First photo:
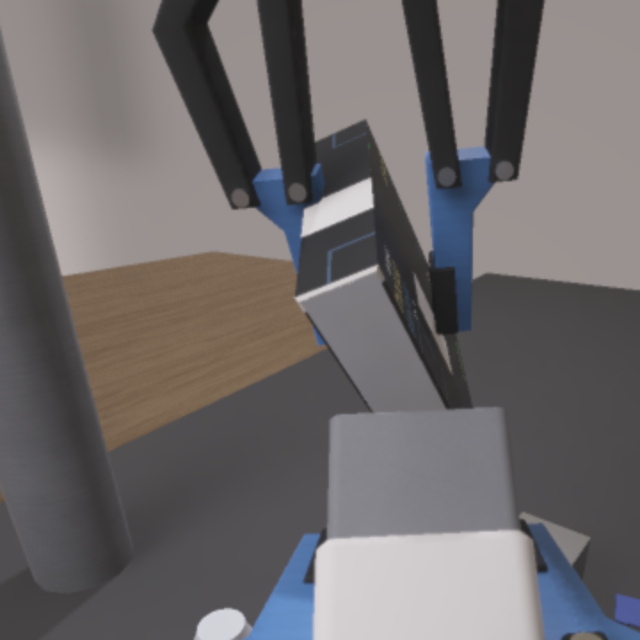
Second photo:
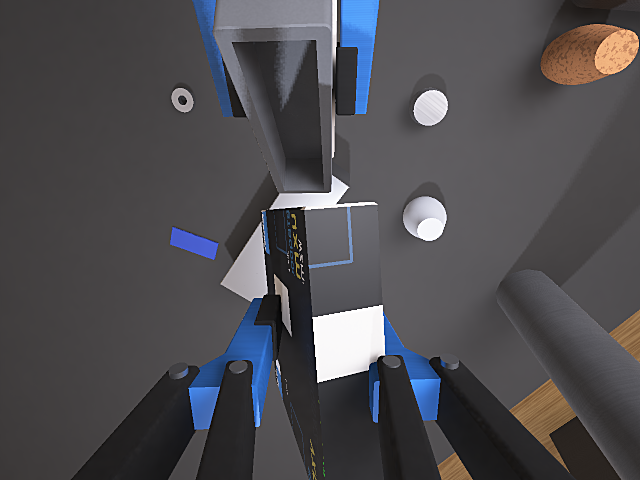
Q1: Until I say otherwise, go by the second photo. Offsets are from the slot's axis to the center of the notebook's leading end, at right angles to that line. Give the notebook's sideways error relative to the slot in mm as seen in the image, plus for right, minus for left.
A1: +2.5 mm
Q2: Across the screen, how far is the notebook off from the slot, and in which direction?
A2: 2.5 mm to the right
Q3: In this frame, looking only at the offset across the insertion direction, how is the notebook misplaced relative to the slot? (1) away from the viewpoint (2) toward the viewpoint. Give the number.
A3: 1
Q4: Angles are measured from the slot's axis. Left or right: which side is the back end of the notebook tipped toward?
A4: Right
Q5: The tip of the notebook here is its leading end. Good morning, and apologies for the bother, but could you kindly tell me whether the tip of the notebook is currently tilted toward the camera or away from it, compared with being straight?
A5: Toward
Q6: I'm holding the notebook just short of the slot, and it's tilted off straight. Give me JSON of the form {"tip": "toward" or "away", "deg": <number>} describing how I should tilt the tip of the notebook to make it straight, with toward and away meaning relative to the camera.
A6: {"tip": "away", "deg": 20}
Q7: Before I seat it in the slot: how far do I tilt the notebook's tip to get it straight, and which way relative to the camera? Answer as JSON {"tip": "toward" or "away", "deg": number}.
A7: {"tip": "away", "deg": 20}
